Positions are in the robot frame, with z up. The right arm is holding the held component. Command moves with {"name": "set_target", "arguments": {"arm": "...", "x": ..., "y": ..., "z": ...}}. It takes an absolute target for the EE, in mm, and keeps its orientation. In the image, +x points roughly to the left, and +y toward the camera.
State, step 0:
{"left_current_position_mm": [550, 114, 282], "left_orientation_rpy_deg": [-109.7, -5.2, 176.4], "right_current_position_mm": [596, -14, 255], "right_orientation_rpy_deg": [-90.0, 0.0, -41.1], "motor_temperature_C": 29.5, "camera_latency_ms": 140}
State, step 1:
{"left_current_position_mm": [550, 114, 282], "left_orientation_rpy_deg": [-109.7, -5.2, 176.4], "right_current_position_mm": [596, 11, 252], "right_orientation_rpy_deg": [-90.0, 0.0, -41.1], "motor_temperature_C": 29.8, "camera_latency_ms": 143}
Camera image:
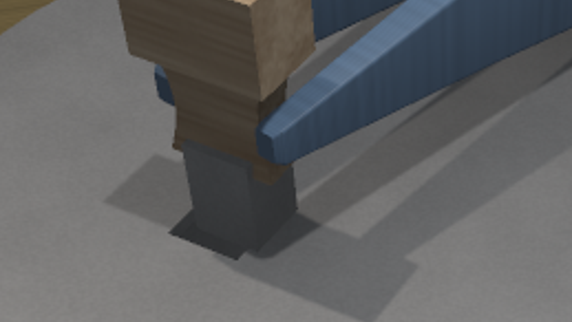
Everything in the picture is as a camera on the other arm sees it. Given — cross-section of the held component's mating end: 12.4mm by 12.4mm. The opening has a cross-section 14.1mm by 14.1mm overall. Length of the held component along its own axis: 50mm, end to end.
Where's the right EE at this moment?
[596, 11, 252]
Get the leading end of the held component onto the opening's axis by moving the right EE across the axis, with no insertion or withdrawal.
{"name": "set_target", "arguments": {"arm": "right", "x": 600, "y": 11, "z": 252}}
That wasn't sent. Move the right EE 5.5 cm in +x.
{"name": "set_target", "arguments": {"arm": "right", "x": 651, "y": 11, "z": 252}}
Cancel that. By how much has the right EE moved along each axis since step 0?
[0, 25, -3]
